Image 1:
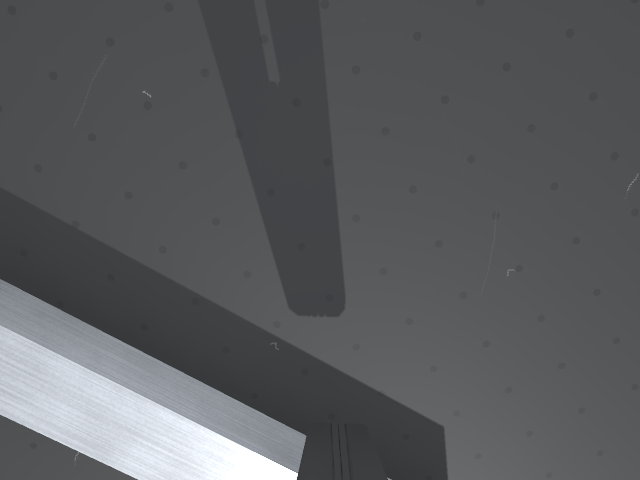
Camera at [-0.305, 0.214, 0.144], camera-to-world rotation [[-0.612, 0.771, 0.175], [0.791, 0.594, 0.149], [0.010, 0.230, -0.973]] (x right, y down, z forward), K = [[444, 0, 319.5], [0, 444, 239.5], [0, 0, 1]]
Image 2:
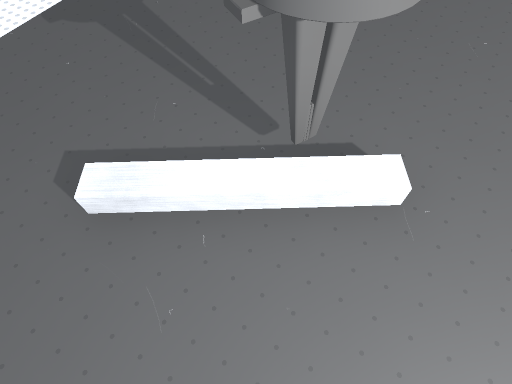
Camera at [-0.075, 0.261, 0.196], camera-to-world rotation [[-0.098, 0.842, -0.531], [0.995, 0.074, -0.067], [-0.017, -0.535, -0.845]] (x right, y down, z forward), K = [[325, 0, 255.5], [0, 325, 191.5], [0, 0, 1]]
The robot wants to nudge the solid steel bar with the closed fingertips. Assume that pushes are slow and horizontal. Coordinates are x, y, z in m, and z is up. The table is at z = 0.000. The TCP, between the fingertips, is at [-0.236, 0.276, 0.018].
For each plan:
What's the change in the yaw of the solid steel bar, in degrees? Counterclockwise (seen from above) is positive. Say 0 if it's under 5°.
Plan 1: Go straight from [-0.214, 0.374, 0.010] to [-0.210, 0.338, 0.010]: 0
